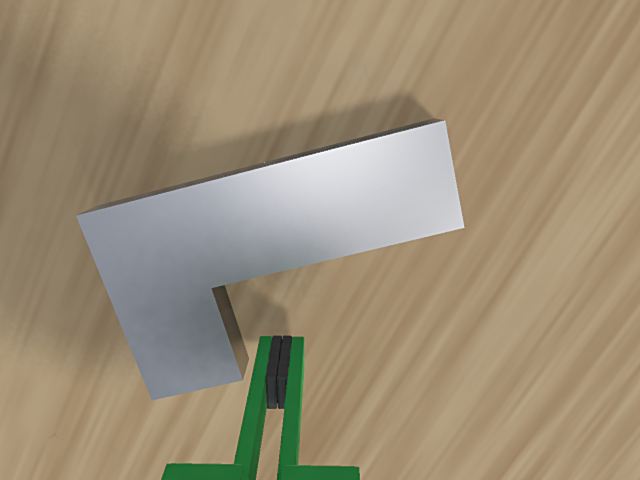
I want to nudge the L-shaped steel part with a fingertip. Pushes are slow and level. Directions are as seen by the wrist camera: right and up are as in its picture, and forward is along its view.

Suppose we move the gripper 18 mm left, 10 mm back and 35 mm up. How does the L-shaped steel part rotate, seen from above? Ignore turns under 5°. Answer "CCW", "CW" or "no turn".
CW
